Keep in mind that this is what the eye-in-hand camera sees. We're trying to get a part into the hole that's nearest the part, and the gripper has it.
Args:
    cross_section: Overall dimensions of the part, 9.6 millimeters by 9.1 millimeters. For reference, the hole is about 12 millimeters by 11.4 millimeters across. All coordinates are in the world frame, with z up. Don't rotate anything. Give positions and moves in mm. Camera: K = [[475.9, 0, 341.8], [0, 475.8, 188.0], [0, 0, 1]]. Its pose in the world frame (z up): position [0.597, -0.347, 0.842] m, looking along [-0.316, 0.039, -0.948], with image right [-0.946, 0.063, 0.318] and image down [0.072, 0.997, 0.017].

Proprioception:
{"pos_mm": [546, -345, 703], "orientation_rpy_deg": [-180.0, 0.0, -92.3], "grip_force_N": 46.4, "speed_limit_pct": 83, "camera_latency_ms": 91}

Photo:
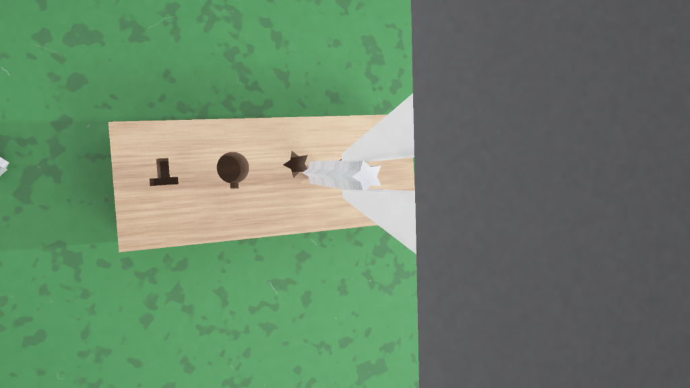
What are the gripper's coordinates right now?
[546, -345, 703]
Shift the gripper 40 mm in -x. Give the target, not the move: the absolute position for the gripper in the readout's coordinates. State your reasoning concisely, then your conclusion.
Now at [546, -345, 703]
Move by [-40, 0, 0]
x: 546 - 40 = 506
y: -345 + 0 = -345
z: 703 + 0 = 703
So: [506, -345, 703]
